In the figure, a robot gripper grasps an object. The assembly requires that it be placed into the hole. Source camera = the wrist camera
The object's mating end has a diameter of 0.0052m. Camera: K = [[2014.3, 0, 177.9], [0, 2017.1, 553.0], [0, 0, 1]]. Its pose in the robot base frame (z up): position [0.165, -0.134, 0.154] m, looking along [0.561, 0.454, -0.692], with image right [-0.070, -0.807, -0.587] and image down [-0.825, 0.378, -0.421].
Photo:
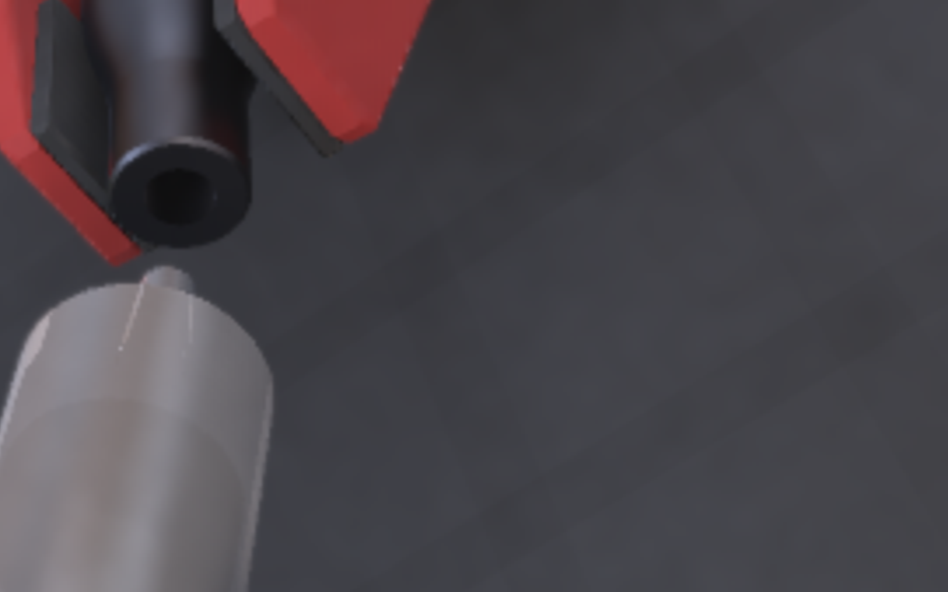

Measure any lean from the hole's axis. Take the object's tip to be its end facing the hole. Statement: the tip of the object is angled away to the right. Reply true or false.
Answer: true

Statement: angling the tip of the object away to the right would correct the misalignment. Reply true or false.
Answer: false

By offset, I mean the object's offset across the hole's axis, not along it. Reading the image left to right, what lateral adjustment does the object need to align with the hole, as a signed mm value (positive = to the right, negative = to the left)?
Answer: +1 mm

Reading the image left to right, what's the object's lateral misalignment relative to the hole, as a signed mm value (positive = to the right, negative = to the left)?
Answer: -1 mm

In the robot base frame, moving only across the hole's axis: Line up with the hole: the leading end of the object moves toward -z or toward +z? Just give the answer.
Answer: -z

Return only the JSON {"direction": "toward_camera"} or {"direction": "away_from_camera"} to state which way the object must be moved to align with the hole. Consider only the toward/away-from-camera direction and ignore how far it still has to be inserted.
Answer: {"direction": "away_from_camera"}

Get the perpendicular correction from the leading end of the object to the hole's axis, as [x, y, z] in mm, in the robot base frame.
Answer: [-0.5, 2.0, -4.4]

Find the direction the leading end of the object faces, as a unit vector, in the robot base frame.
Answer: [0.95, -0.01, -0.31]

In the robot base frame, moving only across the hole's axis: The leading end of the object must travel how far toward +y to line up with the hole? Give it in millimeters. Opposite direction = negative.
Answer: +2

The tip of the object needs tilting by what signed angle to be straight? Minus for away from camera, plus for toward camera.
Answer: +9°

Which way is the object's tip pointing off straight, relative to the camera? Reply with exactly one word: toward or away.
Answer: away
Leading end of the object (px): [168, 289]
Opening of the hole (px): [179, 197]
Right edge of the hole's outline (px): [216, 197]
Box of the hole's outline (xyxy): [143, 168, 216, 225]
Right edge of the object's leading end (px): [195, 291]
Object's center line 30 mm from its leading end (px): [109, 553]
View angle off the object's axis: 35°
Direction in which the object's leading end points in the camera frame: [0.12, -0.66, 0.74]

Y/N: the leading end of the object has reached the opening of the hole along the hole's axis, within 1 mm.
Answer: No
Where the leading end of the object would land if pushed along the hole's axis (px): [167, 151]
